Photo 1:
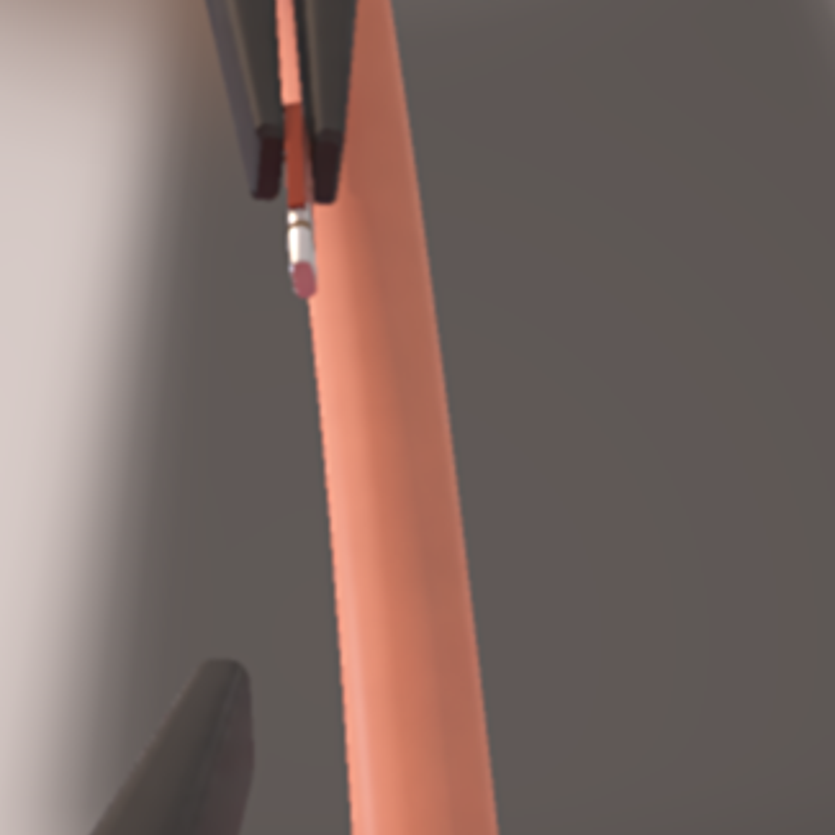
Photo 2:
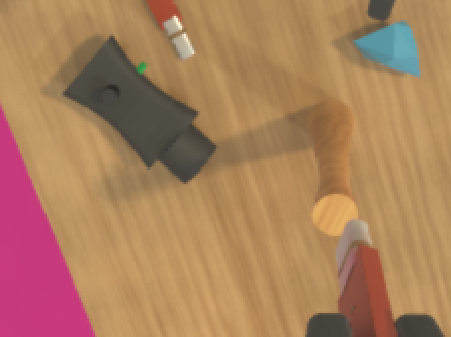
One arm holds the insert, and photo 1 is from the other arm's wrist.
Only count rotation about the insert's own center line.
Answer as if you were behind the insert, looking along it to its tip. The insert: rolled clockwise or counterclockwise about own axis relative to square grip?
clockwise

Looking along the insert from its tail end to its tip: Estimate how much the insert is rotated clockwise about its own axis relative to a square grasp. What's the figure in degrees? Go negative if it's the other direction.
17

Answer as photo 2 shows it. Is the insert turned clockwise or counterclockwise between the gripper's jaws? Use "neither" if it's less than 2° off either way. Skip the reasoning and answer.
clockwise
